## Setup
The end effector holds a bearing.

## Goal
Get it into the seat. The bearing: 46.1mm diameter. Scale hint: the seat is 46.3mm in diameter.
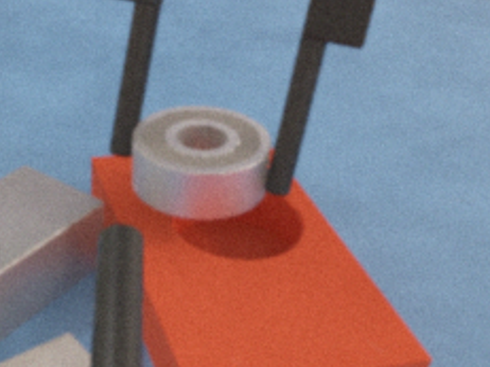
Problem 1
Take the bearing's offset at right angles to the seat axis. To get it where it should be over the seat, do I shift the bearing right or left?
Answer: right

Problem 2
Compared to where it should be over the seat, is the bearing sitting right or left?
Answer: left

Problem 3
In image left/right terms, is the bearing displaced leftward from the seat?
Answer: Yes

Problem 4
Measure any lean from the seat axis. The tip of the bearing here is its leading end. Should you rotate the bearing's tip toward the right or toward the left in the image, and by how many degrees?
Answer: Toward the left, 1.9°

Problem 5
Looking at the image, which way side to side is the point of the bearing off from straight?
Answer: Right

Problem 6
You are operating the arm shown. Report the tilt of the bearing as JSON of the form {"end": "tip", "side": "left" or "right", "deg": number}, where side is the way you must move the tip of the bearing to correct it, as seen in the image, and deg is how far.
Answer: {"end": "tip", "side": "left", "deg": 1.9}

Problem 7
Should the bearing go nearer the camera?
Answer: Yes
